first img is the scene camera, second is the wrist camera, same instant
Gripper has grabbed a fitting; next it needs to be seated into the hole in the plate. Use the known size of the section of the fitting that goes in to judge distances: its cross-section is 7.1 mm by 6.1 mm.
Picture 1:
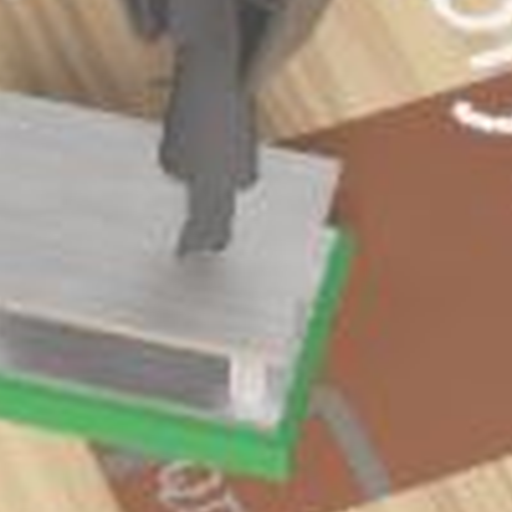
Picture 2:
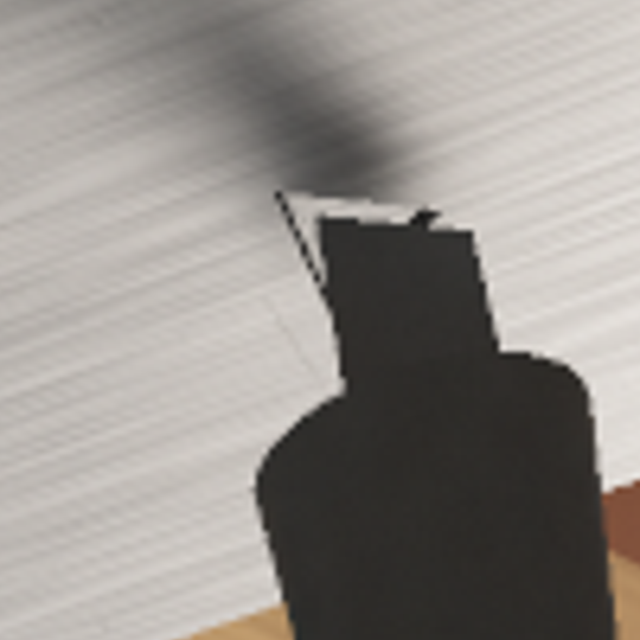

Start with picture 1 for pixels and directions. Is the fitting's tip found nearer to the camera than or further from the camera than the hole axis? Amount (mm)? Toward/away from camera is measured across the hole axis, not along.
0.6 mm nearer

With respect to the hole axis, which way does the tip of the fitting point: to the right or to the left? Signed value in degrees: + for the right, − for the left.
-1

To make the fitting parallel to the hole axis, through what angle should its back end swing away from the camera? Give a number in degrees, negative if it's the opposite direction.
1

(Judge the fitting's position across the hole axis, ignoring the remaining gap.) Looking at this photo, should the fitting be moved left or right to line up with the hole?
It should be moved left.

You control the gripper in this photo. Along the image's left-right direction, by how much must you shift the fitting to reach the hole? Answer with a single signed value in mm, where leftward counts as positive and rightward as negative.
+1.3 mm

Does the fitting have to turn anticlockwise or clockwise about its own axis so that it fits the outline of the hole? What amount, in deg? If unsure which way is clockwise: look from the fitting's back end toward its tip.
0°
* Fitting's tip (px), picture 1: (204, 237)
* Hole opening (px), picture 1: (194, 242)
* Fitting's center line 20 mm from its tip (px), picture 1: (209, 146)
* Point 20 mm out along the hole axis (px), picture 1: (198, 150)
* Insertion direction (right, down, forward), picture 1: [-0.04, 0.57, 0.82]
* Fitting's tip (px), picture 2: (385, 260)
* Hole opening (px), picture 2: (351, 244)
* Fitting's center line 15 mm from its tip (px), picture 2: (421, 444)
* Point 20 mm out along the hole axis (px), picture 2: (385, 491)
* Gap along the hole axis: 1.9 mm
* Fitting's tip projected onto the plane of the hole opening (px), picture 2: (382, 239)
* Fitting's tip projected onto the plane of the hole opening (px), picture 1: (203, 246)
